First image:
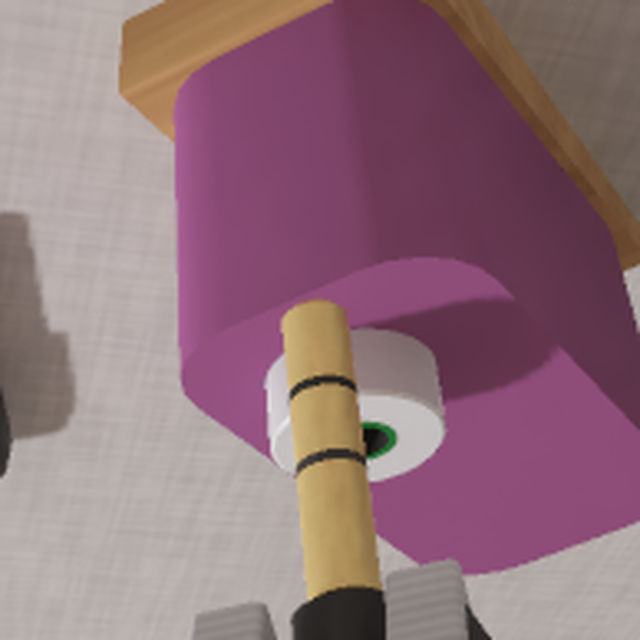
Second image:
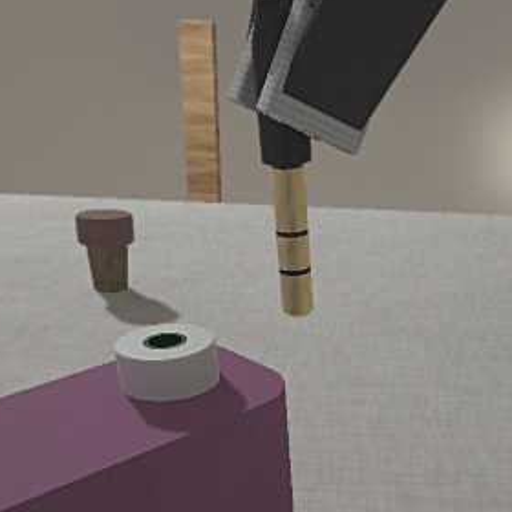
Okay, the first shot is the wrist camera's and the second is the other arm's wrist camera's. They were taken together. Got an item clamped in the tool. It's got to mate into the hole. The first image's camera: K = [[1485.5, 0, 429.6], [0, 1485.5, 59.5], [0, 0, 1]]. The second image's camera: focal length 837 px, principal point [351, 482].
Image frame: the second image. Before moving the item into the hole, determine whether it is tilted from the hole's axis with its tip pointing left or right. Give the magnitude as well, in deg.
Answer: right, 1°
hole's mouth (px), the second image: [165, 340]
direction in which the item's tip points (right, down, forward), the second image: [0.04, 0.84, 0.54]
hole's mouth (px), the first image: [359, 442]
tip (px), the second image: [298, 313]
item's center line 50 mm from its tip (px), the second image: [277, 39]
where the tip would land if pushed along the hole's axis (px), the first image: [313, 302]

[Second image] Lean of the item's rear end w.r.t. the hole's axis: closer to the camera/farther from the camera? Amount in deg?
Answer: closer, 1°

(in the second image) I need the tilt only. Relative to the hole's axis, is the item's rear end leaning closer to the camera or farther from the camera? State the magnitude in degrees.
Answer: closer, 1°
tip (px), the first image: [313, 312]

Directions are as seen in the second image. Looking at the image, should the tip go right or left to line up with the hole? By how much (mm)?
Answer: left, 26.9 mm

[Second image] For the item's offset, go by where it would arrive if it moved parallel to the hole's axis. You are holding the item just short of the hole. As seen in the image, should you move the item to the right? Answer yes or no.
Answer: No
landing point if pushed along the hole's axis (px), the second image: [298, 318]
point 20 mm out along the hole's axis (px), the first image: [379, 616]
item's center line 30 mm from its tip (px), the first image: [347, 613]

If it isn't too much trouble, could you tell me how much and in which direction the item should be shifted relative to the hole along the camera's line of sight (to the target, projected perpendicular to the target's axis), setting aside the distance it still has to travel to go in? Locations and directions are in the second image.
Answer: 6.7 mm toward the camera
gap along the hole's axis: 1.1 mm
